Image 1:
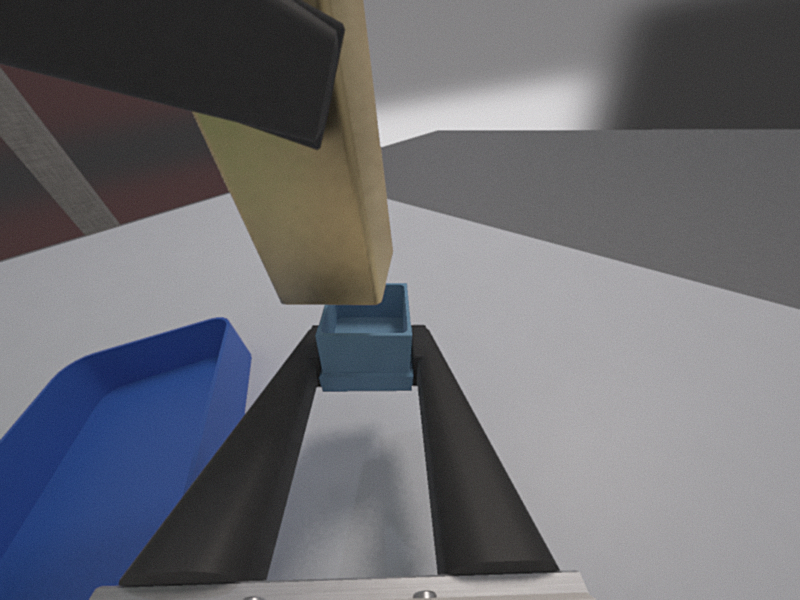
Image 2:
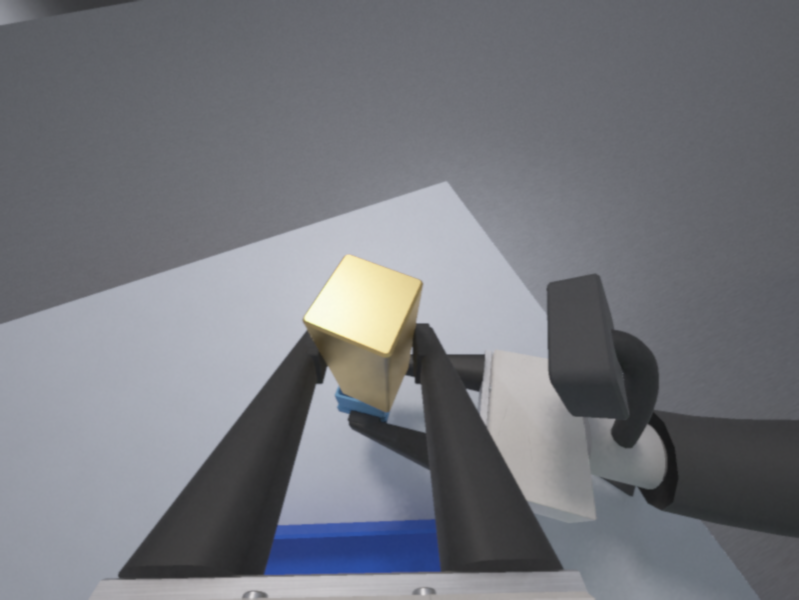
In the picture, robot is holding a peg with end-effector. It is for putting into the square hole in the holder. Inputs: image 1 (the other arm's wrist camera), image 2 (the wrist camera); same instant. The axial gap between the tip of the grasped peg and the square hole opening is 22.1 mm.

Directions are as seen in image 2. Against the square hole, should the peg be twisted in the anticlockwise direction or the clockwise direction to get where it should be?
anticlockwise
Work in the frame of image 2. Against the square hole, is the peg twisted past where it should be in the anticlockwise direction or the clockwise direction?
clockwise
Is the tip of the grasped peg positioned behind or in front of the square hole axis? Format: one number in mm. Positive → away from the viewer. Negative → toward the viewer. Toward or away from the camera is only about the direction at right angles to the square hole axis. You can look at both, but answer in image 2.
-11
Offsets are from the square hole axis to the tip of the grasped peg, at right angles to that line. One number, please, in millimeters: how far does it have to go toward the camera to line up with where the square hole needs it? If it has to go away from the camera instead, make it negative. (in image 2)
-11 mm
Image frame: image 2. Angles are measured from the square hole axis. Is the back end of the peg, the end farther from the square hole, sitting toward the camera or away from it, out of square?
Toward the camera
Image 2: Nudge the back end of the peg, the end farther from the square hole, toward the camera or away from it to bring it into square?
Away from it
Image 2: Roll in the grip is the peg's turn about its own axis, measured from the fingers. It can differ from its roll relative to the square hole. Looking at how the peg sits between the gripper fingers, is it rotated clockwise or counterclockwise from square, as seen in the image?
Clockwise
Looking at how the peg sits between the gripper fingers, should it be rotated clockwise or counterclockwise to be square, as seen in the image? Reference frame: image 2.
Counterclockwise
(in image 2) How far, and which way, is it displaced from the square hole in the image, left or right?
6 mm right
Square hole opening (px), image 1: [366, 306]
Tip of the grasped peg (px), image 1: [342, 276]
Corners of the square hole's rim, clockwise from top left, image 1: [333, 284], [404, 284], [408, 332], [319, 333]
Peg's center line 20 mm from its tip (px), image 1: [329, 226]
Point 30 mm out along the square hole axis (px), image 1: [363, 244]
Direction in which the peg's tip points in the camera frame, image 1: [0.09, 0.76, 0.64]
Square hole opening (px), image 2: [367, 378]
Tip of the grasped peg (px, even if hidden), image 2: [375, 378]
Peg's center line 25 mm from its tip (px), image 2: [374, 367]
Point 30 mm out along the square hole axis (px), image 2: [363, 360]
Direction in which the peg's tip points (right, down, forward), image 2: [-0.03, 0.51, 0.86]
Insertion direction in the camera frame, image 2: [-0.01, 0.61, 0.79]
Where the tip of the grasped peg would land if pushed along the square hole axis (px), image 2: [377, 390]
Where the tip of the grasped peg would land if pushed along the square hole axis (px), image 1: [347, 321]
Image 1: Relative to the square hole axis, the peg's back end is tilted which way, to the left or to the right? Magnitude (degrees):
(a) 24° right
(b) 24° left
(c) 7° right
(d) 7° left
d
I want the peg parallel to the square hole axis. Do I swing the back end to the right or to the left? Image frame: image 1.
Right
